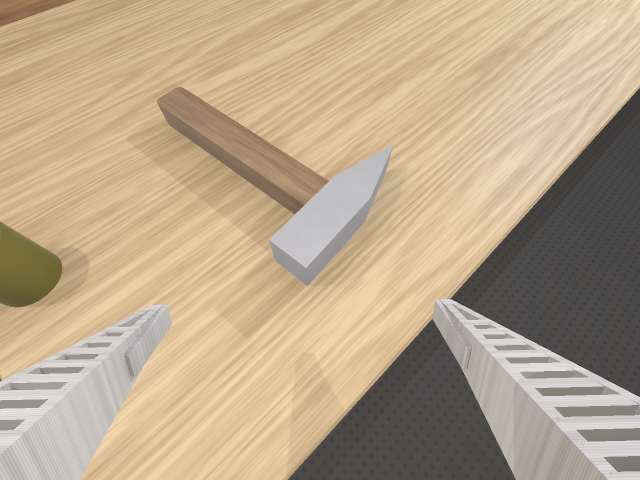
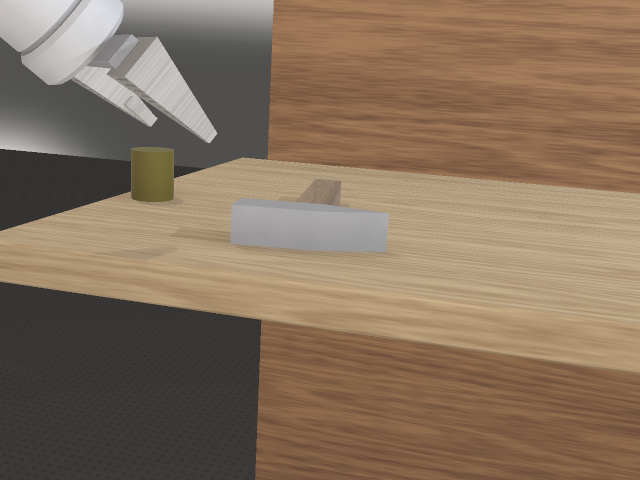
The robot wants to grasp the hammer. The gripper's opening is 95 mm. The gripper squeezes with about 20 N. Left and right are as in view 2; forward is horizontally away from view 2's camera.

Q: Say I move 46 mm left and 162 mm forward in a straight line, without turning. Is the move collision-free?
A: Yes
